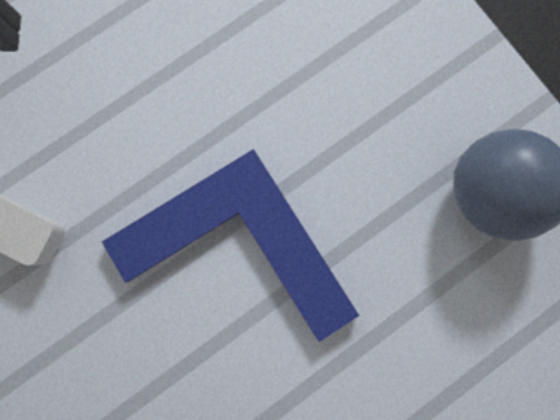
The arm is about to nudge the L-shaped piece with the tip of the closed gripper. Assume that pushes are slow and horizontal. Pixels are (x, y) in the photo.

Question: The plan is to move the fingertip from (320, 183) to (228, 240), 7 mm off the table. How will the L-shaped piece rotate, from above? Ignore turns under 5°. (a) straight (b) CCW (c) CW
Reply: a
